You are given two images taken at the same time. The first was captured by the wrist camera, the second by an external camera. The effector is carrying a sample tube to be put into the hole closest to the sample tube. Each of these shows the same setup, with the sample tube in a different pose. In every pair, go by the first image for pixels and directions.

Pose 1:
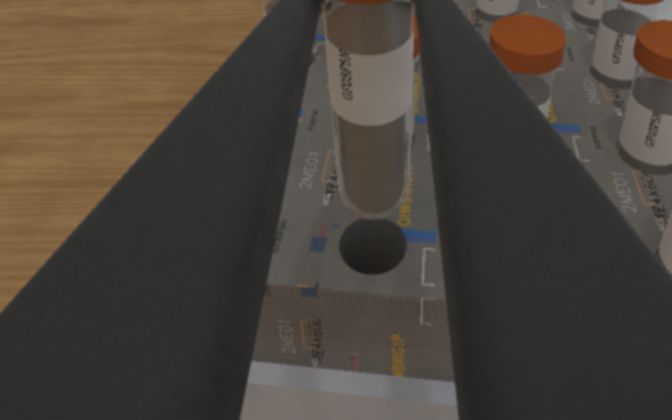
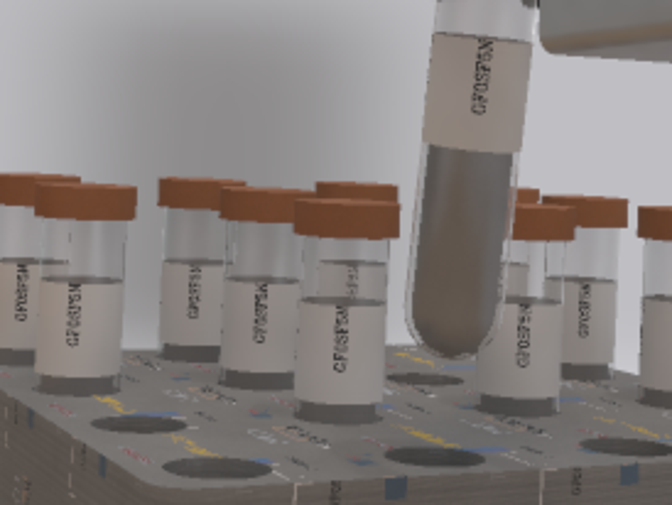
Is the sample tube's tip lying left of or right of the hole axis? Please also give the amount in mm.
right, 1 mm
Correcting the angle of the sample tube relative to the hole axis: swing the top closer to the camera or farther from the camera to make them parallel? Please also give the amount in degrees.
farther, 6°
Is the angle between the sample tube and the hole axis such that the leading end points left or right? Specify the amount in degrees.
0°
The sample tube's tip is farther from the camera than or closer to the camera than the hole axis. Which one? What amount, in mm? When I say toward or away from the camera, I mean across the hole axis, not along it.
closer, 2 mm
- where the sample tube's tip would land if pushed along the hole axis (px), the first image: [375, 249]
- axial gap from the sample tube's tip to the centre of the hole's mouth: 22 mm

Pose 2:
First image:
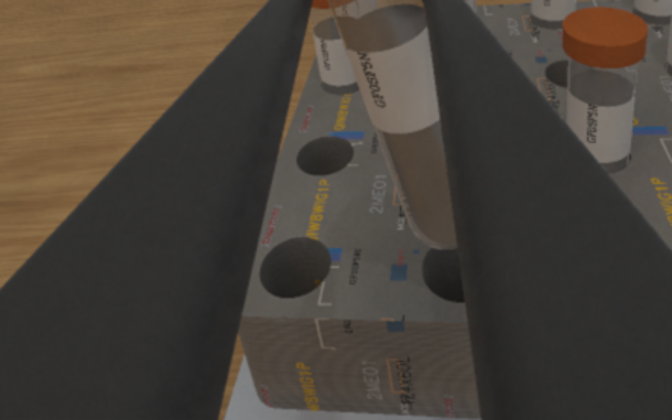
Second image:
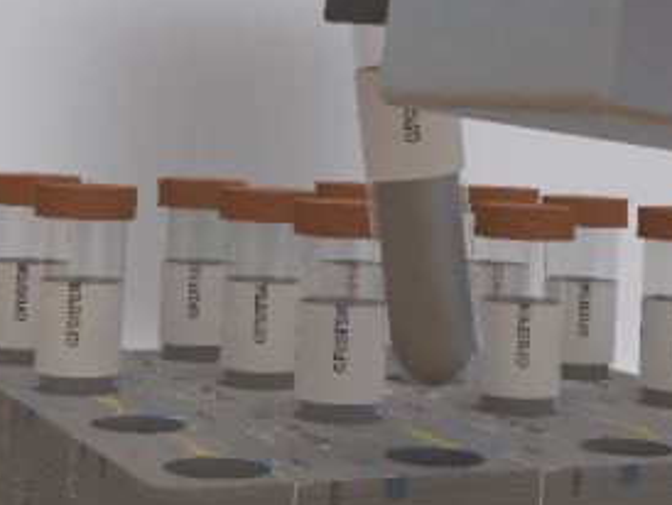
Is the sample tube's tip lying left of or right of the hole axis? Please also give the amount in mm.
left, 1 mm
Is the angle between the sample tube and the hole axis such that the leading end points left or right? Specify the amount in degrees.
right, 10°
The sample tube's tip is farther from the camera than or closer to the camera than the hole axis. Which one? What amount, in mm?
closer, 2 mm
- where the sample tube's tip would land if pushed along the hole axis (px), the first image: [455, 273]
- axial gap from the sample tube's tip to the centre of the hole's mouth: 16 mm
